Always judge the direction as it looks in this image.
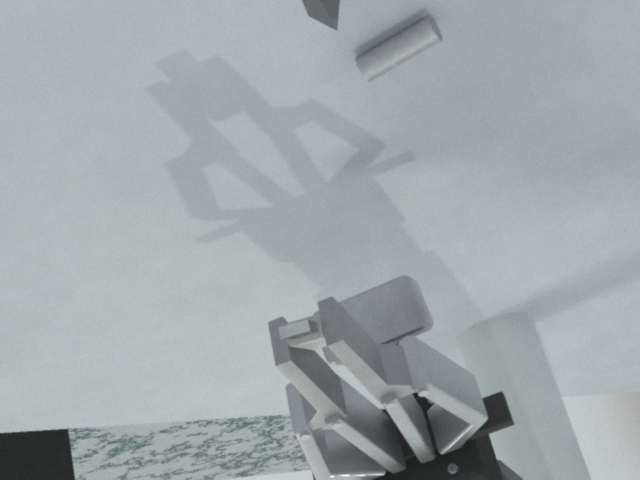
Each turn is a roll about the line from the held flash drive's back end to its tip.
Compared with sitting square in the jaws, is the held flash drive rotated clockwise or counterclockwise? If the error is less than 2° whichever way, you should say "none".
Clockwise
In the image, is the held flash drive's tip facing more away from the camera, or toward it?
Toward
